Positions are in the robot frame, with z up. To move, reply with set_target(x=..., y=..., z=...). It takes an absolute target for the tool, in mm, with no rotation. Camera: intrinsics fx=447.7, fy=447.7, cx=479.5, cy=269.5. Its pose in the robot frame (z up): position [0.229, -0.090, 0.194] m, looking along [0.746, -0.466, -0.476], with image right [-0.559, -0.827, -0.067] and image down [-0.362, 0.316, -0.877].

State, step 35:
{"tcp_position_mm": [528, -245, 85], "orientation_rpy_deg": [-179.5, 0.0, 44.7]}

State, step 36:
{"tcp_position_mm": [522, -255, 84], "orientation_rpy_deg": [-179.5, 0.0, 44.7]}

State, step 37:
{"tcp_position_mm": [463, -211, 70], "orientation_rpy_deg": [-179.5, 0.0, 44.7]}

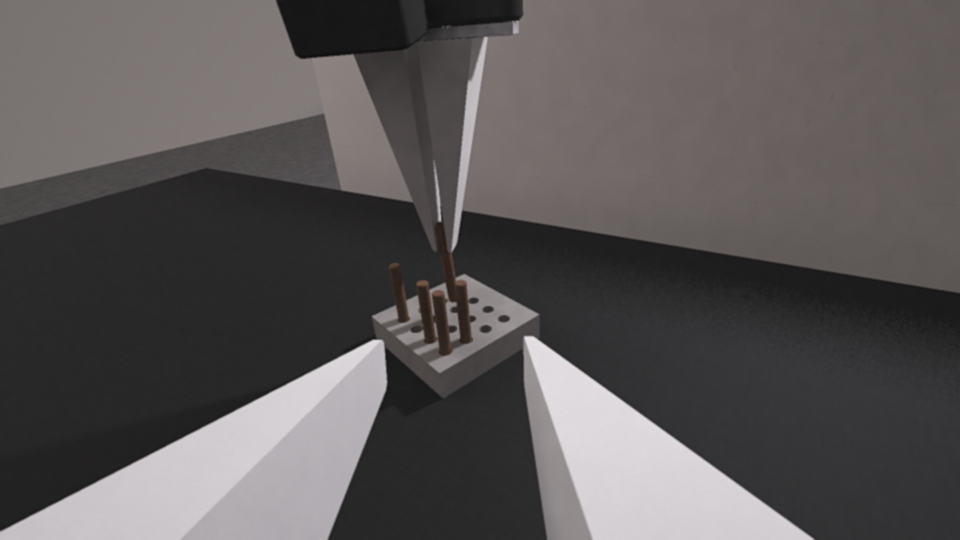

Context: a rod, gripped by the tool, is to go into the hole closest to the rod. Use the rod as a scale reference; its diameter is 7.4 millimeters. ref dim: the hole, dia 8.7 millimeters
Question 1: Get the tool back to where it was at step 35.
set_target(x=528, y=-245, z=85)

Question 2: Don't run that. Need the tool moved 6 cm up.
set_target(x=463, y=-211, z=130)
